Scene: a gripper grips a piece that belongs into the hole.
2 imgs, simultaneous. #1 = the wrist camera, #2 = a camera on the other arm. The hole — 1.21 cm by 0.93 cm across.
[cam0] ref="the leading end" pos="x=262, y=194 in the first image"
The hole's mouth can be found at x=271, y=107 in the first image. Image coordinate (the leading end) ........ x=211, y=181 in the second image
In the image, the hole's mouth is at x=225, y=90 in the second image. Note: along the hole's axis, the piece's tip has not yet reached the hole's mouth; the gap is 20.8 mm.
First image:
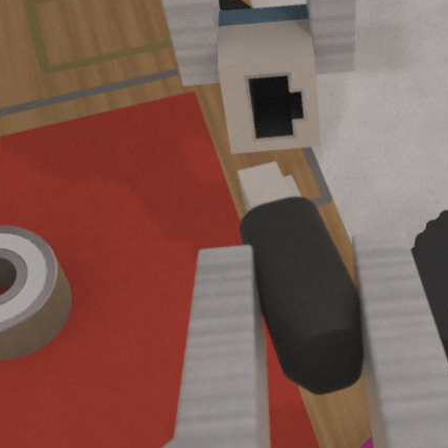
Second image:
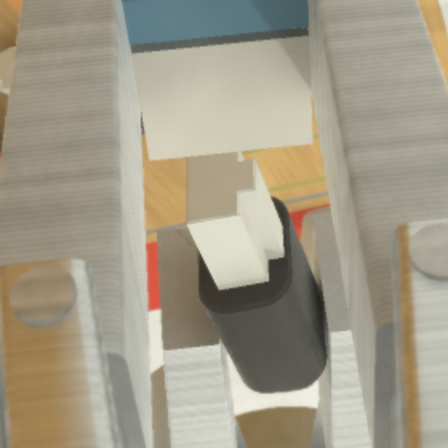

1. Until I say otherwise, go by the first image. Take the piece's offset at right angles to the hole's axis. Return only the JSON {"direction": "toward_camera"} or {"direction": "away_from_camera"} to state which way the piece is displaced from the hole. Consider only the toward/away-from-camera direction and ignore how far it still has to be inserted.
{"direction": "away_from_camera"}

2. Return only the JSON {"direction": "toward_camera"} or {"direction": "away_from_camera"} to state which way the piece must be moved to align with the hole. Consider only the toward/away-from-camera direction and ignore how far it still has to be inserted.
{"direction": "toward_camera"}

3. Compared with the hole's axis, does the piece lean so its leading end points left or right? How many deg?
left, 11°

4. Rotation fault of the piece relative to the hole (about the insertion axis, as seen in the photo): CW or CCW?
CCW

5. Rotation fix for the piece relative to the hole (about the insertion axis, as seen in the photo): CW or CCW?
CW

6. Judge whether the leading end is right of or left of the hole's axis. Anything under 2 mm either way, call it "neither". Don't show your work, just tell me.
left

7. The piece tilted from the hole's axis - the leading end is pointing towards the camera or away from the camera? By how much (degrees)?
away, 1°

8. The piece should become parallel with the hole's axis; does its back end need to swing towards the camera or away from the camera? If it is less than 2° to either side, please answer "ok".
ok

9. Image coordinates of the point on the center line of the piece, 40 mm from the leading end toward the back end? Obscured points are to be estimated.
x=326, y=350

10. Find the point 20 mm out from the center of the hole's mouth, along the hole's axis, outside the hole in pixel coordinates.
x=275, y=167

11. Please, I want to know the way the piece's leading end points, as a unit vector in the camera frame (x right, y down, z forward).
[-0.29, -0.66, 0.69]

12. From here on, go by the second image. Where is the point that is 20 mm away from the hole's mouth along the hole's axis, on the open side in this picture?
x=236, y=203

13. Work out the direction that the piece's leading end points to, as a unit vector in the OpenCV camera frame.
[-0.24, -0.65, -0.72]

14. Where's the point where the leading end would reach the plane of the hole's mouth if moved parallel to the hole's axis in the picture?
x=197, y=63

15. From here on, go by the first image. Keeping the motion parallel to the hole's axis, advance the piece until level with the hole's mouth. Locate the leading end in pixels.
x=259, y=130

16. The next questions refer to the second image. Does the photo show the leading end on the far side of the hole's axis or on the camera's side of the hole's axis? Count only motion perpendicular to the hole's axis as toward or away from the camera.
far side
